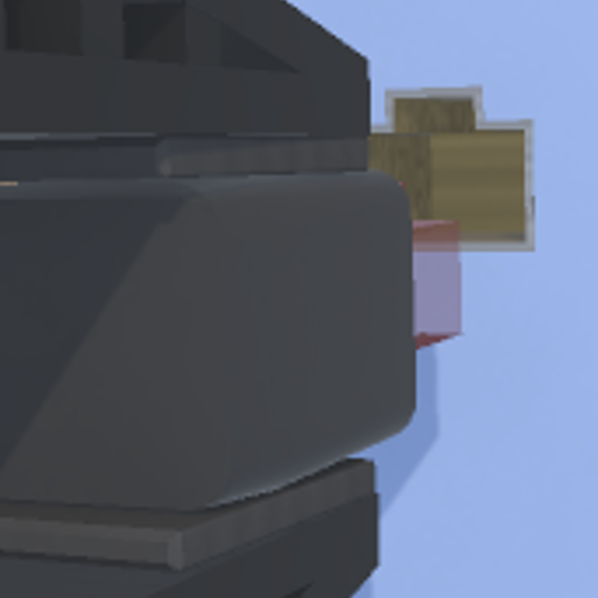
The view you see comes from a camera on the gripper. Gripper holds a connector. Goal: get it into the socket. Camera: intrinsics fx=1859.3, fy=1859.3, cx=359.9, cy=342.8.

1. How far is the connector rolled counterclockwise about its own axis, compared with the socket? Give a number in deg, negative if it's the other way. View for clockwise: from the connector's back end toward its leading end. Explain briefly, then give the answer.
Across its leading end, its midline runs from (367, 201) to (372, 350)
Matched to the socket, that would run from (367, 201) to (372, 350)
So it's rolled about 0°
Answer: 0

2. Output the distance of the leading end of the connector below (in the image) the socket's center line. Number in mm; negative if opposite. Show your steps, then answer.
Leading end at (370, 276), socket at (435, 187)
Gap along the axis ≈ 11.8 mm
Pushed straight in, it lands at (441, 263)
Its miss has a component of 76.7 px down in the image
Scale that way ≈ 15.49 px/mm
Offset = 76.7 / 15.49 = 5.0 mm
Answer: 5.0

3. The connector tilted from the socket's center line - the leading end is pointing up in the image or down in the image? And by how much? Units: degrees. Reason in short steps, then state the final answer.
Leading end at (370, 276)
30 mm back along its center line: (105, 338)
If it were straight, that would be at (104, 323)
The difference has a component of 15.6 px down in the image
At about 22.57 px/mm, that's 15.6 / 22.57 = 0.7 mm
Its back end leans asin(0.7 / 30) = 1° that way, so its leading end points up in the image
Answer: Up, 1 degree
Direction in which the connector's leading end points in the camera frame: [0.40, -0.12, 0.91]
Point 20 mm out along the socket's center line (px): (303, 196)
